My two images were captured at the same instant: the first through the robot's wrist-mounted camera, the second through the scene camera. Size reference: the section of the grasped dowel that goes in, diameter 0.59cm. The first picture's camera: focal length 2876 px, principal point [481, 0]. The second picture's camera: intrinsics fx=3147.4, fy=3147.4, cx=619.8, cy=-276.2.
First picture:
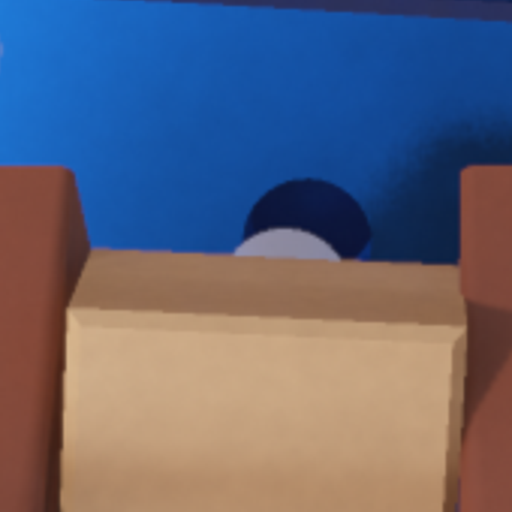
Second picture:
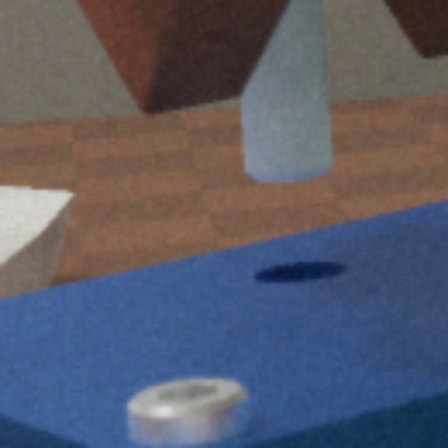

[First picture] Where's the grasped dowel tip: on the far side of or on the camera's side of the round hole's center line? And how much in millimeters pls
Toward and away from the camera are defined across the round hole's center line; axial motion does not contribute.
0.6 mm to the far side
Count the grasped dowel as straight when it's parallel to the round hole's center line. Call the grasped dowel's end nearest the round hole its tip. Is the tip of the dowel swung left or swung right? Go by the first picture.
It's swung left.
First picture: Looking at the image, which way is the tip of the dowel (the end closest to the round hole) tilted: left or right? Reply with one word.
left
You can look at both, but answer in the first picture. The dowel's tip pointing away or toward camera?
away
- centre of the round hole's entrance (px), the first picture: [307, 241]
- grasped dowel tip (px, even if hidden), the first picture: [285, 289]
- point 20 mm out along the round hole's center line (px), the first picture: [278, 365]
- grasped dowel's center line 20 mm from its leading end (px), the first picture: [269, 417]
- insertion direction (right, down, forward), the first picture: [0.00, -0.17, 0.99]
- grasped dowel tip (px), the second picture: [289, 175]
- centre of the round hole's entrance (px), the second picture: [300, 272]
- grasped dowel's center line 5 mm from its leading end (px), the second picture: [284, 101]
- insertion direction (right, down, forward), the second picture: [0.07, 1.00, 0.05]
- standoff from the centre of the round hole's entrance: 6.7 mm
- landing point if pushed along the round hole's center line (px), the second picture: [297, 274]
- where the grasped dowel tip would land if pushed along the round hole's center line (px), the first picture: [294, 251]
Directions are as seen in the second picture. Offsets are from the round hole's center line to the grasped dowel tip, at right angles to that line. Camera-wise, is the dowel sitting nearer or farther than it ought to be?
nearer
